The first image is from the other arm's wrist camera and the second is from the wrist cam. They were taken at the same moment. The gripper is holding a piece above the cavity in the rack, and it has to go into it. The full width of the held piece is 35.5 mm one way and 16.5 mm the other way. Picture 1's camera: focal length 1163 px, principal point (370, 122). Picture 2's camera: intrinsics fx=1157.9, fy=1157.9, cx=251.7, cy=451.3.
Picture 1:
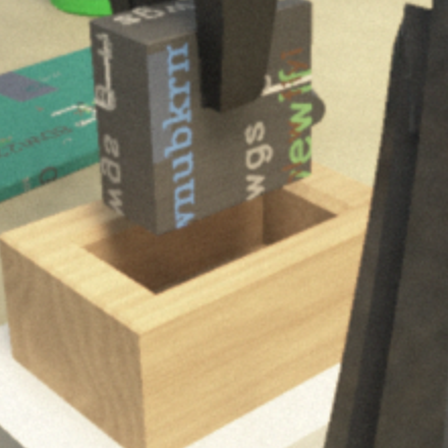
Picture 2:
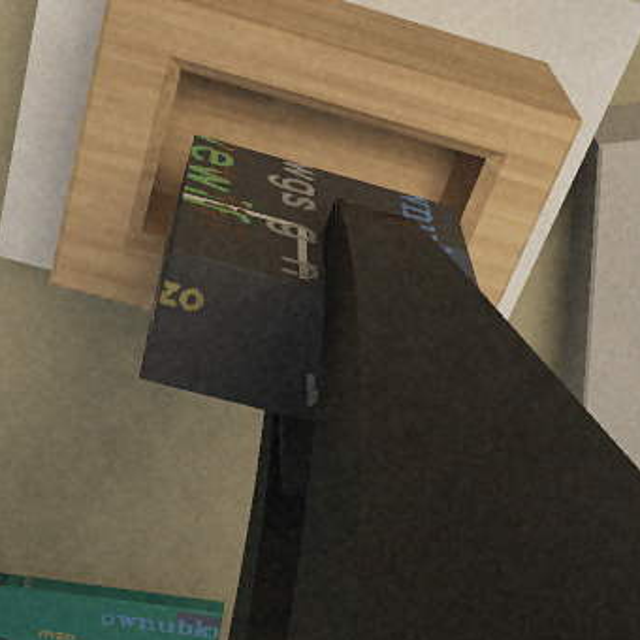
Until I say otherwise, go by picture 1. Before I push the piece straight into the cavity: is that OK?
Yes. It's lined up and straight, so guide it straight in.
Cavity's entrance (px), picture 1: (215, 222)
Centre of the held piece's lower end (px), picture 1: (210, 190)
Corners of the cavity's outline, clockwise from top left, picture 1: (79, 237), (261, 169), (342, 207), (158, 287)
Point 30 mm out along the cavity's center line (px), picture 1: (210, 70)
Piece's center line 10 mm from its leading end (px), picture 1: (208, 140)
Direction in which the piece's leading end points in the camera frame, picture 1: [-0.02, 0.92, 0.39]
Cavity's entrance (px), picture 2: (310, 201)
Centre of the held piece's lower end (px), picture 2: (308, 226)
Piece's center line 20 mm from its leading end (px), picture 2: (310, 295)
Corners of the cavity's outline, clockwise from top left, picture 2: (180, 74), (488, 163), (425, 313), (139, 236)
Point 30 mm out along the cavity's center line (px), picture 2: (314, 303)
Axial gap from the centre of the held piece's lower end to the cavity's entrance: 6.1 mm
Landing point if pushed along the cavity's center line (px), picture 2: (307, 208)
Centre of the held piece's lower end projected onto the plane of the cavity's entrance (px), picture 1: (211, 220)
